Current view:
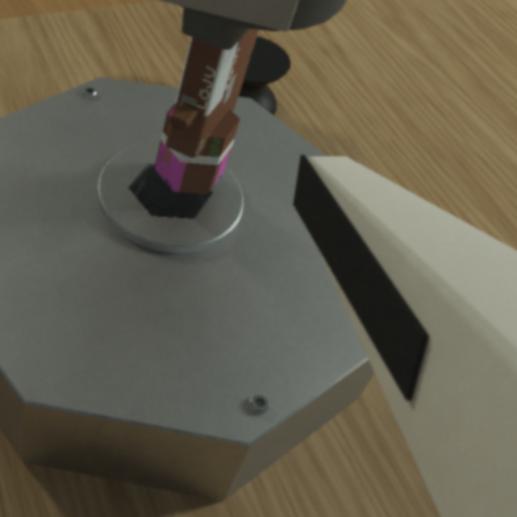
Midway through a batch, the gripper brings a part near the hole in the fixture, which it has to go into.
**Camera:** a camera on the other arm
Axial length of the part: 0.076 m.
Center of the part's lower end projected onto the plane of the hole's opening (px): (185, 181)
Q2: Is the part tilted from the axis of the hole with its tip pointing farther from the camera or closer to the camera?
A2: Closer
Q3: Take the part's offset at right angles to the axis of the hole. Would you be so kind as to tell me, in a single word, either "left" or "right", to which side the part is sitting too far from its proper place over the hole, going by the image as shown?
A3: right
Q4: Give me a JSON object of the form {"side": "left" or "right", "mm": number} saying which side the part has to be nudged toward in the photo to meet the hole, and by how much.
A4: {"side": "left", "mm": 3.4}
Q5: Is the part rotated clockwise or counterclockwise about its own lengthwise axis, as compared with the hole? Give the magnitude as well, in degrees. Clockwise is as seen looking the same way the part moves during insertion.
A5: 0°
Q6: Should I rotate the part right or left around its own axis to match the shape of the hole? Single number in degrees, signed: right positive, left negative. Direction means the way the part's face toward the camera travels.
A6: 0
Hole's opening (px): (170, 190)
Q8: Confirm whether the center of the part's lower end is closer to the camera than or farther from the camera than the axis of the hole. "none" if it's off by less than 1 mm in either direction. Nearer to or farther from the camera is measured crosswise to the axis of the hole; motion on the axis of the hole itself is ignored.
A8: Farther
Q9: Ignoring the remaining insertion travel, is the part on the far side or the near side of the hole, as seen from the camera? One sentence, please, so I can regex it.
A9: It is on the far side.
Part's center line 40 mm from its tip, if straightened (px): (217, 47)
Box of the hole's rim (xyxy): [132, 165, 208, 217]
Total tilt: 3°
